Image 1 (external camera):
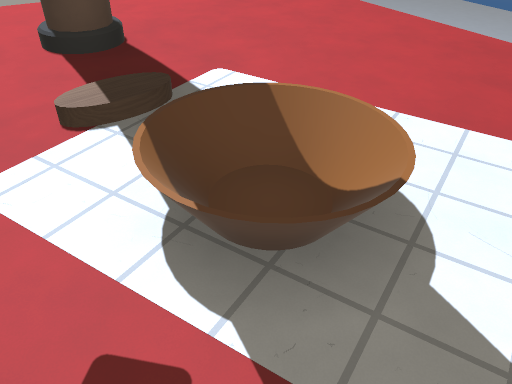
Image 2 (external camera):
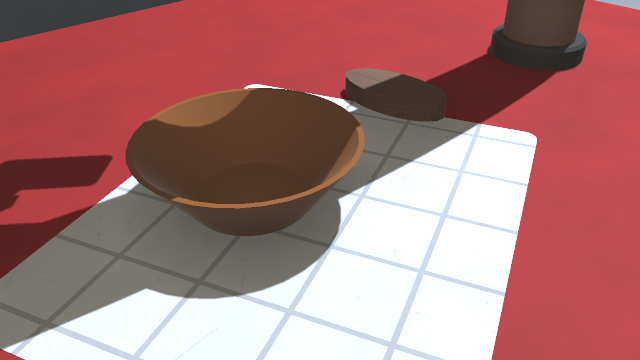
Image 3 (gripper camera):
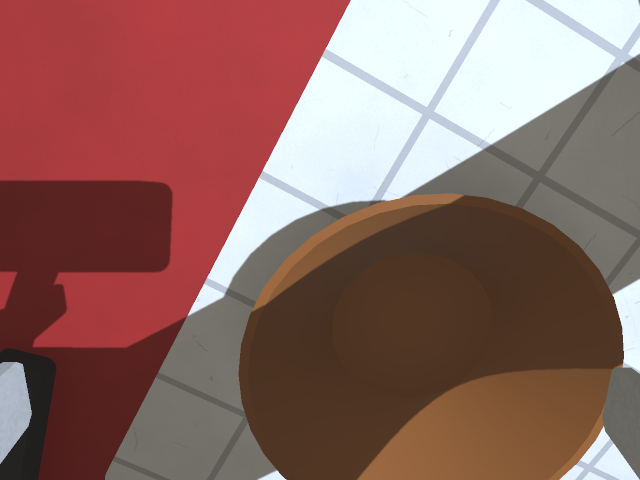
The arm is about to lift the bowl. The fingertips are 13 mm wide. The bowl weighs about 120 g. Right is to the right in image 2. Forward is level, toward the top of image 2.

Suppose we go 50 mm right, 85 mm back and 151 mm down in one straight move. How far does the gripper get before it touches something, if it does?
About 112 mm
